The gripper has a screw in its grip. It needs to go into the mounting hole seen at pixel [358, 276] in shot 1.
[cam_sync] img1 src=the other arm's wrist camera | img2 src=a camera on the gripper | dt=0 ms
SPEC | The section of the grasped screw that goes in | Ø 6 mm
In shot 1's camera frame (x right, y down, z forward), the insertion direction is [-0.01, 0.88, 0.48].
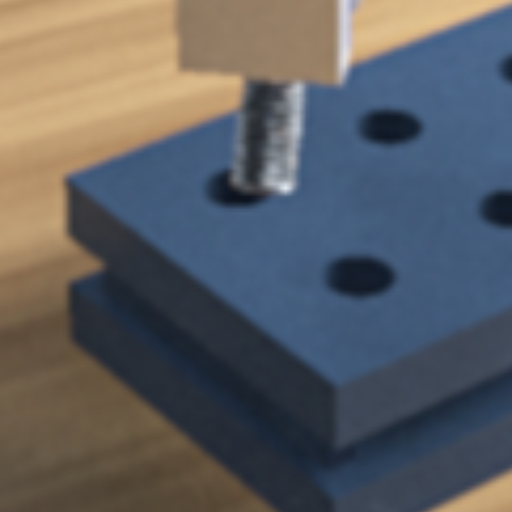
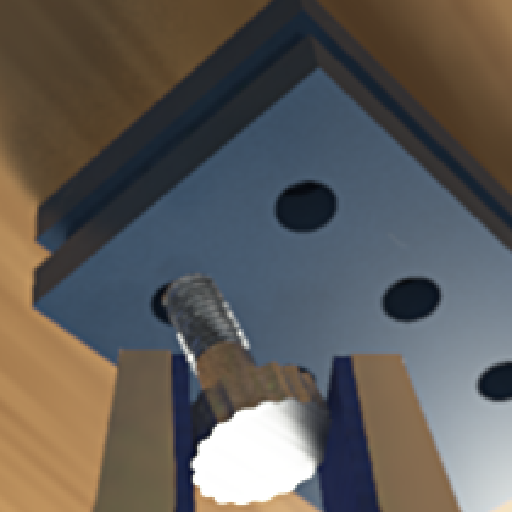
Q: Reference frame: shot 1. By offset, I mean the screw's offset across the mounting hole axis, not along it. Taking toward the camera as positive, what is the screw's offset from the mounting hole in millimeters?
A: -1 mm

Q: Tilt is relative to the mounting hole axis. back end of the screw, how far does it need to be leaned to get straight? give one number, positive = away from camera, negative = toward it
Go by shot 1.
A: -14°

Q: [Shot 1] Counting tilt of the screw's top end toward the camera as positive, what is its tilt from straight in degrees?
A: -14°

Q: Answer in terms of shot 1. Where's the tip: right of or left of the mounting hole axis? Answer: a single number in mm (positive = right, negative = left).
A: -9

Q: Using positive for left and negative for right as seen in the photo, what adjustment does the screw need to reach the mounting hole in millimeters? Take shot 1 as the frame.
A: -9 mm
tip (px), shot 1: (262, 183)
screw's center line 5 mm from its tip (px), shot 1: (267, 131)
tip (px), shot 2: (190, 293)
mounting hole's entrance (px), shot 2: (180, 304)
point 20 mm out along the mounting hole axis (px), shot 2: (190, 426)
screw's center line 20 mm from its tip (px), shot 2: (255, 431)
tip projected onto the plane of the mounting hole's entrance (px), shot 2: (185, 240)
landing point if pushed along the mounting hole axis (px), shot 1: (262, 266)
